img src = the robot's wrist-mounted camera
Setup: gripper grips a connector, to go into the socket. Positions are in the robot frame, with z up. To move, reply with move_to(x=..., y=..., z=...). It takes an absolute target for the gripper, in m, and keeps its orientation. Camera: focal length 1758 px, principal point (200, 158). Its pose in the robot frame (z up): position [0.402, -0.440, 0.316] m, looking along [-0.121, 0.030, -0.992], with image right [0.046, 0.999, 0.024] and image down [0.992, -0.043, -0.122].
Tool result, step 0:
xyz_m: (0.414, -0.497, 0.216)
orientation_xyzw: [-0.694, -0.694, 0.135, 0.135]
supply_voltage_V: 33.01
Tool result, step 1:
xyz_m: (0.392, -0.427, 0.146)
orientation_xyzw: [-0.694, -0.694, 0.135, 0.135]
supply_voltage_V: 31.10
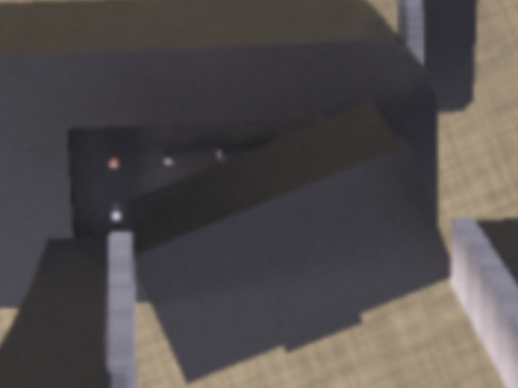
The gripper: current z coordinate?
0.146
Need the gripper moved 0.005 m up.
move_to(x=0.392, y=-0.427, z=0.151)
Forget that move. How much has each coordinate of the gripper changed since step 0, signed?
(-0.022, 0.070, -0.070)
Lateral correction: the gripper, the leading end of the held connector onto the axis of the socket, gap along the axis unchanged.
move_to(x=0.393, y=-0.434, z=0.146)
